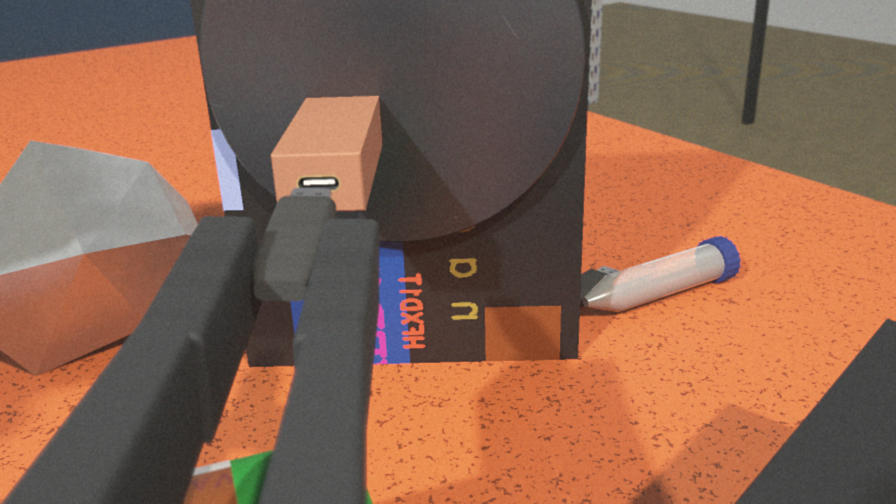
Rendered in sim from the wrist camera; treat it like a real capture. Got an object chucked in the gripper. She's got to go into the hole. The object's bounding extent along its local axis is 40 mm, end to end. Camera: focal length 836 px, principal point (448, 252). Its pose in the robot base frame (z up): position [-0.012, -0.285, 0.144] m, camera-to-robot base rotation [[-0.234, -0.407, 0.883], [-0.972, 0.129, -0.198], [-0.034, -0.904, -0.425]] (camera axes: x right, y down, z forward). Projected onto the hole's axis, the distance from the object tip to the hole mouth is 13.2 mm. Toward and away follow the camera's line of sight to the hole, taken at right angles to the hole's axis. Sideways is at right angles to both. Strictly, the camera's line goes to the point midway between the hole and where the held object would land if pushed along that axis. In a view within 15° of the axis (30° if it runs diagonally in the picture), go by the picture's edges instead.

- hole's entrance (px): (318, 183)
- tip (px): (311, 193)
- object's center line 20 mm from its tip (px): (298, 235)
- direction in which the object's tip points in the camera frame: [-0.02, -0.44, 0.90]
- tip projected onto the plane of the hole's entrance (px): (321, 171)
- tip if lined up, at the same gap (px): (308, 206)

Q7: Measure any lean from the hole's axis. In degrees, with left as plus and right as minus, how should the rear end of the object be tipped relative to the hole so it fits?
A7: +2°

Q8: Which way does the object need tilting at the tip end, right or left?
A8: Right

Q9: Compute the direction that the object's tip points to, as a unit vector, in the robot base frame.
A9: [0.98, -0.21, 0.02]

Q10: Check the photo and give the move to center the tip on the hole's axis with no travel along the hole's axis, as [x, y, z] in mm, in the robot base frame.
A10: [0.2, 0.8, -2.8]

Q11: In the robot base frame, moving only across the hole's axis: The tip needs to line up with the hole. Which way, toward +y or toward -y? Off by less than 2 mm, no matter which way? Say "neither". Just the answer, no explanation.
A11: neither

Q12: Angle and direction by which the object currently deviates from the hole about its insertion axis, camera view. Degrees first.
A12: 4° clockwise

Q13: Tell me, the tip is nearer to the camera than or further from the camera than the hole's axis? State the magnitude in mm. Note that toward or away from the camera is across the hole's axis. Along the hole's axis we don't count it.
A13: 2.9 mm nearer

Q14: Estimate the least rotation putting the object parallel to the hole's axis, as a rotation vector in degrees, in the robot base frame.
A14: [0, 1, -2]

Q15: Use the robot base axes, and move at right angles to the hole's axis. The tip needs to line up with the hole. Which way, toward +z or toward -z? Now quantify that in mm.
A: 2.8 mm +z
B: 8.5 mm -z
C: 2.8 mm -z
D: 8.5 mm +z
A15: C
